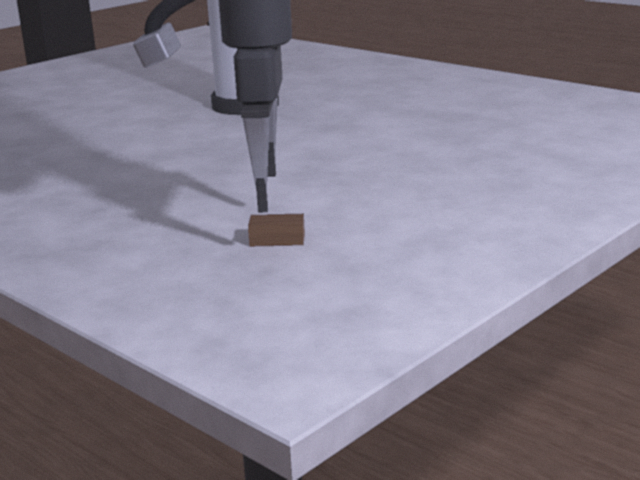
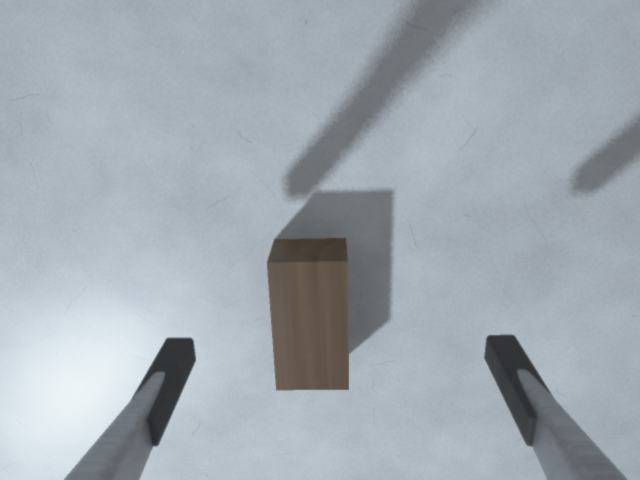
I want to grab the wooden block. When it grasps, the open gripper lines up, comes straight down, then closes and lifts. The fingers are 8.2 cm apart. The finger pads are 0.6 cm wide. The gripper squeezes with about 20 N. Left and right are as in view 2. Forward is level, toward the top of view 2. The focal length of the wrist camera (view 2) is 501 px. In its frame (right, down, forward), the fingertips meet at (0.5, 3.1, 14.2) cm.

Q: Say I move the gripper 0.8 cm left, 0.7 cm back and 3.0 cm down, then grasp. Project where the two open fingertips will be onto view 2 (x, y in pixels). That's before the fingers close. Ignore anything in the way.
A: (195, 317) and (433, 315)

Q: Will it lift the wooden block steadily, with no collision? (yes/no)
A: yes

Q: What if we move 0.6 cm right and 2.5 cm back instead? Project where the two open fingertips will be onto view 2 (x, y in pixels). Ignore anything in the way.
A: (220, 419) and (493, 418)

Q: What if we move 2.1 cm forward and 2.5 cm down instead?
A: (209, 249) and (470, 245)

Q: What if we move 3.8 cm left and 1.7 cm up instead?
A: (29, 384) and (349, 382)
